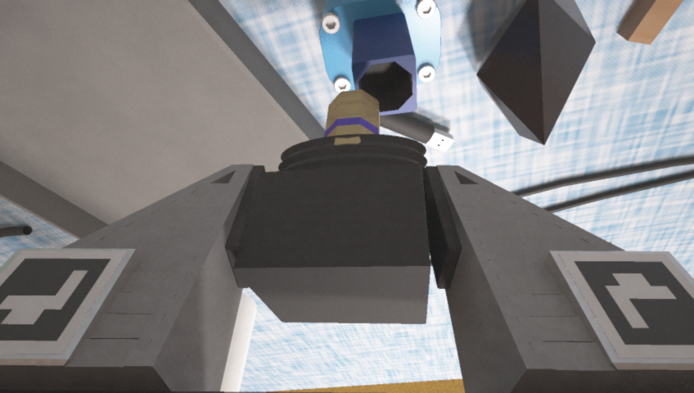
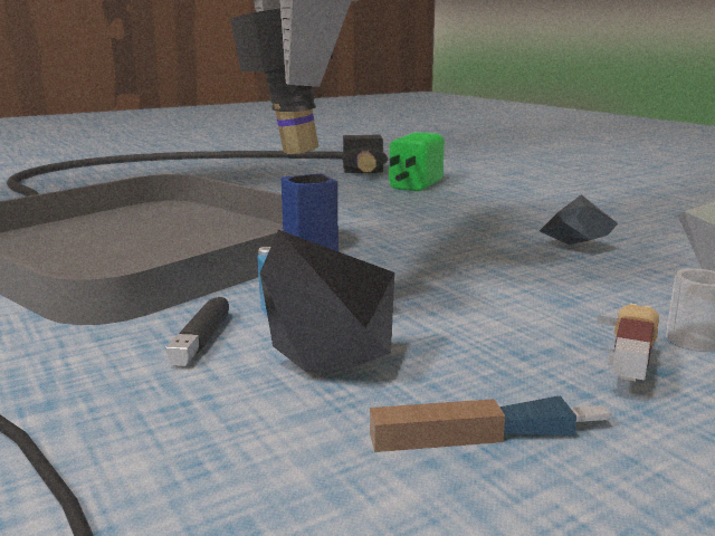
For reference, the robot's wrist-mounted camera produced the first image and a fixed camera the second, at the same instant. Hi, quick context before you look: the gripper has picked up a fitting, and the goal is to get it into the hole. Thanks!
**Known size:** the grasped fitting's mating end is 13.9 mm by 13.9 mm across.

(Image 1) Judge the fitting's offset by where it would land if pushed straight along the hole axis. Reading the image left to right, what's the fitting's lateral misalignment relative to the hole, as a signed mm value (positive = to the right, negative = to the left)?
-9 mm
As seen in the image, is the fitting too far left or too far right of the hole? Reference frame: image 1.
Too far left
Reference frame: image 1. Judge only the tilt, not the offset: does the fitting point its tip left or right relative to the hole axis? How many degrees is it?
right, 3 degrees
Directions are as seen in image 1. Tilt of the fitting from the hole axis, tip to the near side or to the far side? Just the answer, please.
near side
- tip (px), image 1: [354, 109]
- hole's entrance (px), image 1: [385, 88]
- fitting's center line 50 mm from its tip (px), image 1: [343, 272]
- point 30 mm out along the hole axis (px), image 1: [391, 149]
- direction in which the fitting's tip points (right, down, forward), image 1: [0.06, -0.80, 0.59]
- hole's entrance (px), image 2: [308, 179]
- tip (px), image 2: [301, 150]
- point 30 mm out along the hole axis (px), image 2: [307, 104]
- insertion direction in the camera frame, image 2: [0.00, 0.95, 0.33]
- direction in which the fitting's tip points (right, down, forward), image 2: [0.16, 0.93, 0.33]
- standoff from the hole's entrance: 11 mm
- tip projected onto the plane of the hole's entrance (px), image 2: [301, 175]
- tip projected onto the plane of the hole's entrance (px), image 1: [355, 90]
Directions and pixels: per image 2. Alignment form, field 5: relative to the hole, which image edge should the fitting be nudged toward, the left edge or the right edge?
Right edge
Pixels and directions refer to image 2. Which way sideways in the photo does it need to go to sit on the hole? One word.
right
